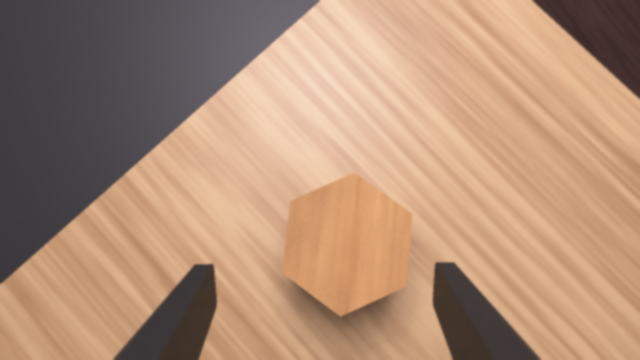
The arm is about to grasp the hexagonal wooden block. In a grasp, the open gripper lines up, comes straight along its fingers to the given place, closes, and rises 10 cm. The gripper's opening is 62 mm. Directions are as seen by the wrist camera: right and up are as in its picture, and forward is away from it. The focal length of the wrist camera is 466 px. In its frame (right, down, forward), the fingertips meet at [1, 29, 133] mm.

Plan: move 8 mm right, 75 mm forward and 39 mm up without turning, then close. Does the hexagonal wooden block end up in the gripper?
No
